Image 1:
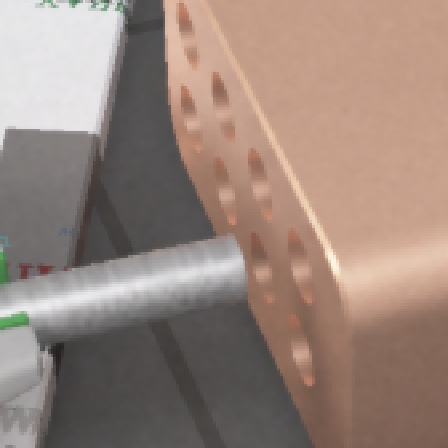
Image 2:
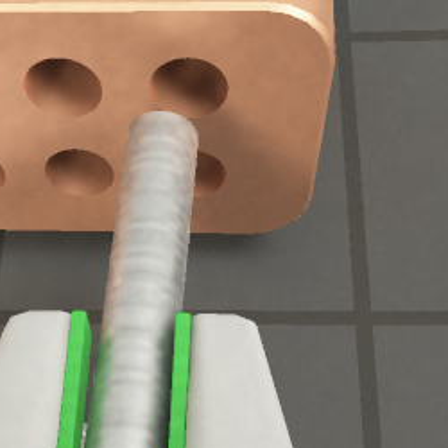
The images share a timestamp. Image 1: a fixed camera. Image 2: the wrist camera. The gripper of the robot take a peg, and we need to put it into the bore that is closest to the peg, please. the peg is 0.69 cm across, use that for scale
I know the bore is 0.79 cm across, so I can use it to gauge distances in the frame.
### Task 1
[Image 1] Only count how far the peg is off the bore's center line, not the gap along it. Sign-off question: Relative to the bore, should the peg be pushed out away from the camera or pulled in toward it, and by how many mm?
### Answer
In toward the camera, 2 mm
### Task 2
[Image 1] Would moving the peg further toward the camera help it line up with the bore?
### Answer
Yes
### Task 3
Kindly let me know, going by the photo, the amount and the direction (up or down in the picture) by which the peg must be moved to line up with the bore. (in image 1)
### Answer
Down, 1 mm
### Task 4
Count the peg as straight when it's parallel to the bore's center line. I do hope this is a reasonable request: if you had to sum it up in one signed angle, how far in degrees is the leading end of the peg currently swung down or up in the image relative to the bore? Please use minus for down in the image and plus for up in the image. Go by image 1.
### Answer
-2°
